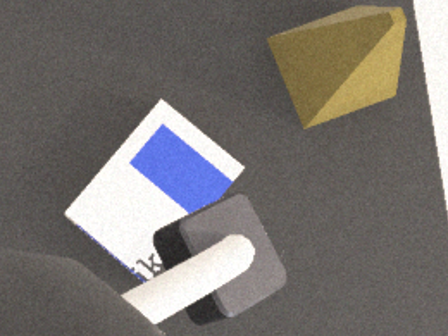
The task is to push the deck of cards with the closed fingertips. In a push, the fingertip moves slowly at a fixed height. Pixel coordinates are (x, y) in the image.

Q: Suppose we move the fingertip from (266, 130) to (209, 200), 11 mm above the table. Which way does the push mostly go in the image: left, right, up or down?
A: down

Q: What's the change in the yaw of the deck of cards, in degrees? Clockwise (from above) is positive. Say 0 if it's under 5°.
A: 23
